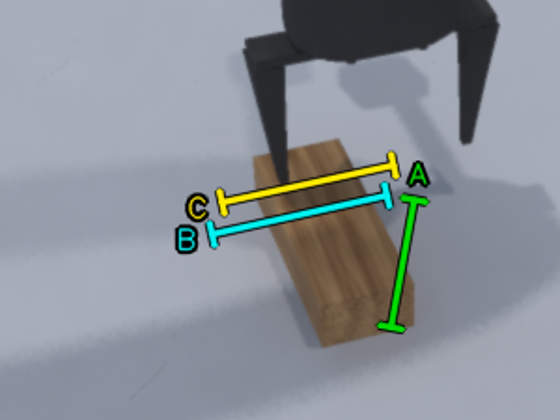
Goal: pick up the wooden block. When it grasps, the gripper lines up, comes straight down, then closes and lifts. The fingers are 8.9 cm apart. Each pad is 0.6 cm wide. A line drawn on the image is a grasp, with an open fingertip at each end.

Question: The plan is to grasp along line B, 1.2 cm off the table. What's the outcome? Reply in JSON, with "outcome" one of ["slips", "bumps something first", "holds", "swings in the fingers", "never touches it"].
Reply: {"outcome": "holds"}
